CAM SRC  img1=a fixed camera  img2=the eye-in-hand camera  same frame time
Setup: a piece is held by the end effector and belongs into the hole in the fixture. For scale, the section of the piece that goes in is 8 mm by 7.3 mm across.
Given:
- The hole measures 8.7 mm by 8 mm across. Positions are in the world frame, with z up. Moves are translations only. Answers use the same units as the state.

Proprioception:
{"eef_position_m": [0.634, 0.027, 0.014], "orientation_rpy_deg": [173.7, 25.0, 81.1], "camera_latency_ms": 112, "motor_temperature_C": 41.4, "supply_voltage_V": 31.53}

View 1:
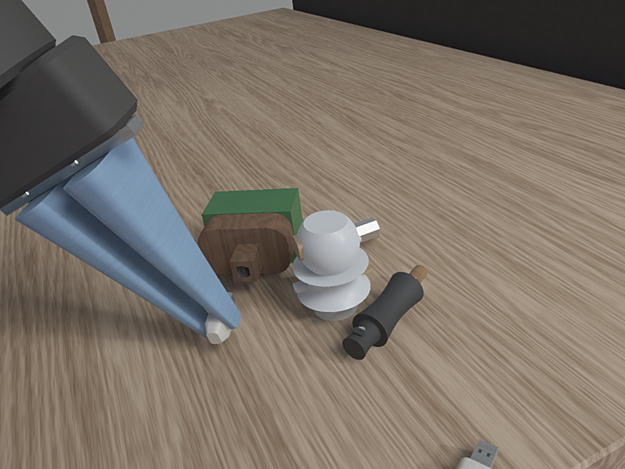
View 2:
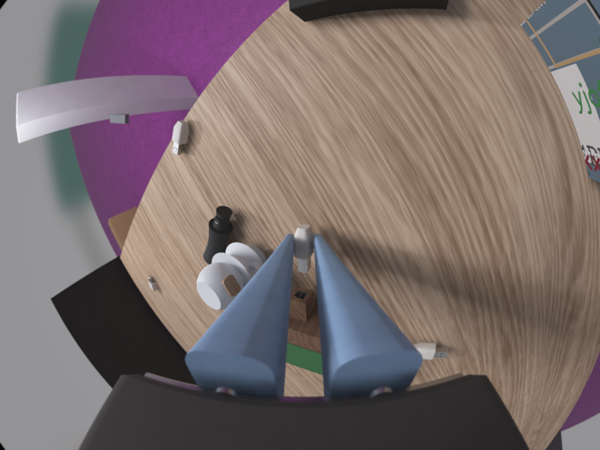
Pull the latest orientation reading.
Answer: [173.7, 25.0, 81.1]
